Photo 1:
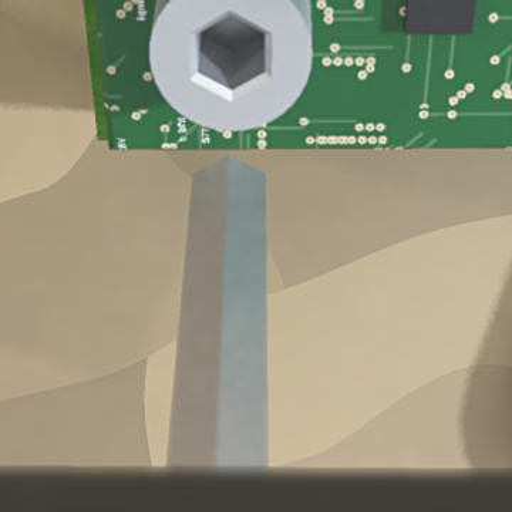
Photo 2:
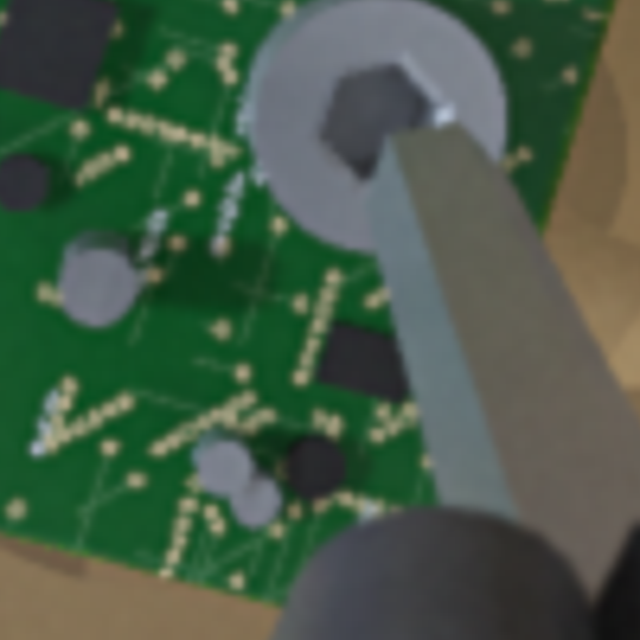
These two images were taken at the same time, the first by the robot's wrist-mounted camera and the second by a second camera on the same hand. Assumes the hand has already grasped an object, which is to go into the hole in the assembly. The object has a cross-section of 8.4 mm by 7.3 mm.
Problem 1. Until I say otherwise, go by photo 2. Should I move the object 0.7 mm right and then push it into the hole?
Not yet. Swing the object's back end 3.0 degrees right and 6.4 degrees toward the top of the picture, pivoting on its leading end. Then make that move, and slide it straight in.
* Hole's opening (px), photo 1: (230, 56)
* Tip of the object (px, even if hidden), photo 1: (229, 191)
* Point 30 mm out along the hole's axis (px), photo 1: (221, 202)
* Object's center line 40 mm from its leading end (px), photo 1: (220, 420)
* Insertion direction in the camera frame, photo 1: [0.04, -0.74, 0.67]
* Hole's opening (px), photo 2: (381, 123)
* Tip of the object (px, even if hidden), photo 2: (434, 184)
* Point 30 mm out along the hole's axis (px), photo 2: (450, 191)
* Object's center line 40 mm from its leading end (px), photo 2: (549, 478)
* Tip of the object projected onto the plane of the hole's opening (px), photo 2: (372, 122)
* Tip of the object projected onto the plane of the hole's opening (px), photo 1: (236, 56)
